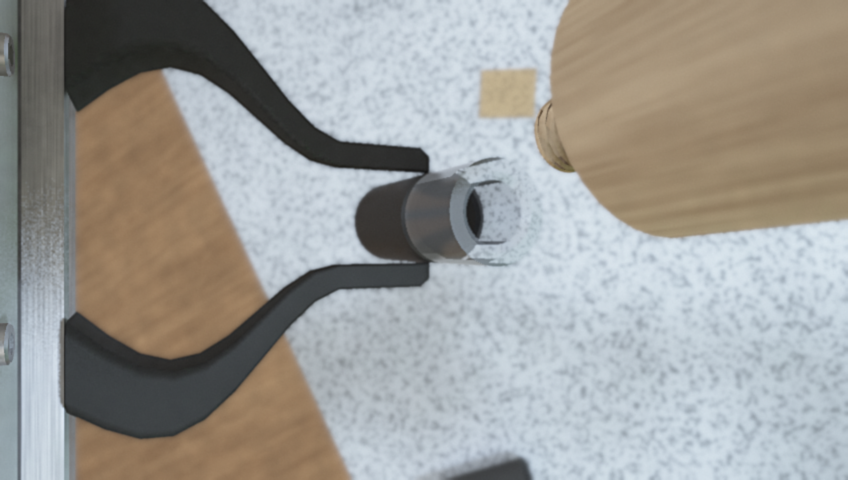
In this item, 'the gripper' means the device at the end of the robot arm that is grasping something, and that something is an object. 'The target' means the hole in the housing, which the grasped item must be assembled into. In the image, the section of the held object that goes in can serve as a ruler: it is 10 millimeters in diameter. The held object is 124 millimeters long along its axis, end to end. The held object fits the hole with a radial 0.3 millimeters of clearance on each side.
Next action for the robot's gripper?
Swing the object's rear end 4 degrees down in the image, pivoting on its leading end. Move the object 8.9 mm down in the image and 2.3 mm away from the camera. Then slide it straight in.
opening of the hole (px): (498, 211)
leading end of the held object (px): (564, 135)
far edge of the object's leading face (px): (594, 131)
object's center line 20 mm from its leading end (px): (699, 85)
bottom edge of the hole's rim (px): (503, 244)
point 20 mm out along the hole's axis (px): (583, 203)
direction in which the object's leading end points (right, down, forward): [-0.41, 0.06, 0.91]
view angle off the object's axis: 40 degrees
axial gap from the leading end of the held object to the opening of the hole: 21.2 mm
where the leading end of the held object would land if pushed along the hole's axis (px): (477, 158)
